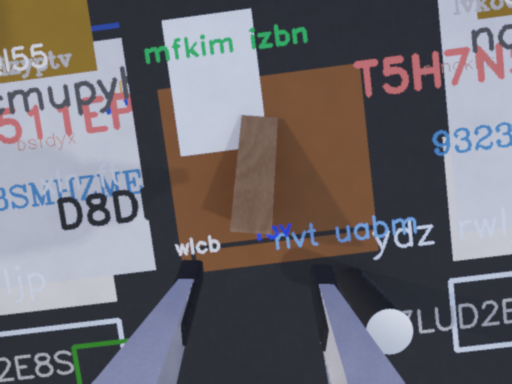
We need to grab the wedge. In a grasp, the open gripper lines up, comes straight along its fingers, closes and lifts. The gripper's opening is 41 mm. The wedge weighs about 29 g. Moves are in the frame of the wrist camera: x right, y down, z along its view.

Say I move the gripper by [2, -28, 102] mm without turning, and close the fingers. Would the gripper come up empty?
No.

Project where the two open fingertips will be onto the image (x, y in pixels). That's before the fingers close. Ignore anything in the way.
[228, 194] and [288, 196]

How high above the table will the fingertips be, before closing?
27 mm

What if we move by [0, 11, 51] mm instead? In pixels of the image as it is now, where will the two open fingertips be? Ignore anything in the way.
[218, 268] and [294, 270]

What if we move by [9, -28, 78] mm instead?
[237, 195] and [303, 197]
